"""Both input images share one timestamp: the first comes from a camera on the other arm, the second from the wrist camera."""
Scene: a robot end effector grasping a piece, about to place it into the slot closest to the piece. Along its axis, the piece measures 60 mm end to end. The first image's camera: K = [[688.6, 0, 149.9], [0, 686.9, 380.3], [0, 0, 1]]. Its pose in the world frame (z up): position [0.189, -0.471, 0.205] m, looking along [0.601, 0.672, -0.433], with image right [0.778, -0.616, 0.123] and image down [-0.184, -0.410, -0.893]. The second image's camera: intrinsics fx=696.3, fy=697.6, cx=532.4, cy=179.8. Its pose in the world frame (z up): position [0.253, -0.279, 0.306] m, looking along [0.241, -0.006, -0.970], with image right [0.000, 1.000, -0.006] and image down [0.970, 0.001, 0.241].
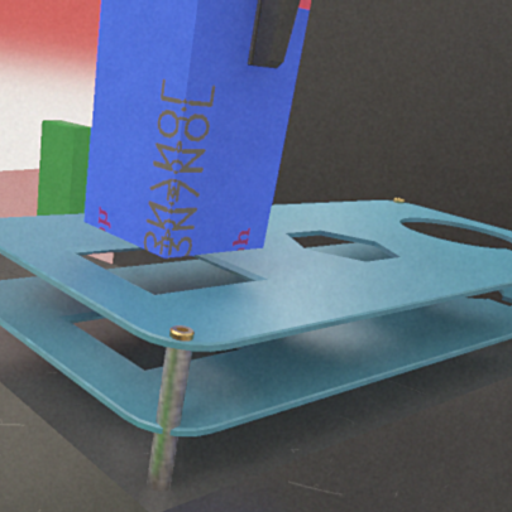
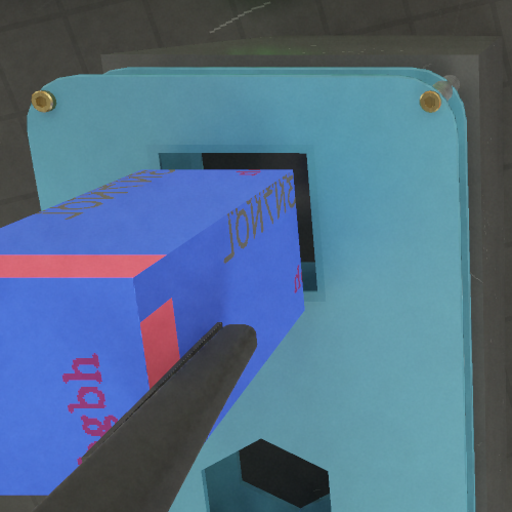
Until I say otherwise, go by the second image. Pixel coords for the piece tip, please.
x=225, y=241
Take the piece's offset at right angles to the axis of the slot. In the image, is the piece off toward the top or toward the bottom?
Bottom
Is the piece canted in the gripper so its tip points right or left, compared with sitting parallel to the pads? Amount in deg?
0.0°
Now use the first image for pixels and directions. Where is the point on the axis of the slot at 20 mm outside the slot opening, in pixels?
x=176, y=182
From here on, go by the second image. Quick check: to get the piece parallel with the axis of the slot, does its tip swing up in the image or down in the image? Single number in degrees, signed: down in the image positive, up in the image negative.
-0.1
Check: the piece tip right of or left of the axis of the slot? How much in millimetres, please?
0 mm
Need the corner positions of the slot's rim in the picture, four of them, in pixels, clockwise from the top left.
x=156, y=153, x=305, y=153, x=316, y=293, x=174, y=293
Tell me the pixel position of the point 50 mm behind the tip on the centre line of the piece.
x=77, y=354
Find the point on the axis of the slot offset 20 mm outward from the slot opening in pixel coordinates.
x=195, y=256
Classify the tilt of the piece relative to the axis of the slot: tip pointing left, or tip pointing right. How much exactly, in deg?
left, 0.4°
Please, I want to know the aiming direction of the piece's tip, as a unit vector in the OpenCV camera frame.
[0.00, -0.24, 0.97]
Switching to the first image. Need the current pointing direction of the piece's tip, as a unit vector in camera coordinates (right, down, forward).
[-0.12, 0.90, 0.43]
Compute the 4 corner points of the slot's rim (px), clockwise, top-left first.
x=74, y=249, x=173, y=241, x=257, y=277, x=155, y=291
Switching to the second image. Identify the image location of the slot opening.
x=238, y=225
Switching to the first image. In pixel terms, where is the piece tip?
x=173, y=235
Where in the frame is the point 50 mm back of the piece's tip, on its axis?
x=203, y=6
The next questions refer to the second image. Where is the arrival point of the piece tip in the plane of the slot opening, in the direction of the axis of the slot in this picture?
x=239, y=231
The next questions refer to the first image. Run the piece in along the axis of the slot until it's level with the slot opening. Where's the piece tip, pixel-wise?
x=169, y=263
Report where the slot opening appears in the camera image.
x=165, y=263
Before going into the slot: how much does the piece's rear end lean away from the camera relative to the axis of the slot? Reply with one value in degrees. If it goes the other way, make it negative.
0.2
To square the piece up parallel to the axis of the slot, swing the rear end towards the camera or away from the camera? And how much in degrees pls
towards, 0.2°
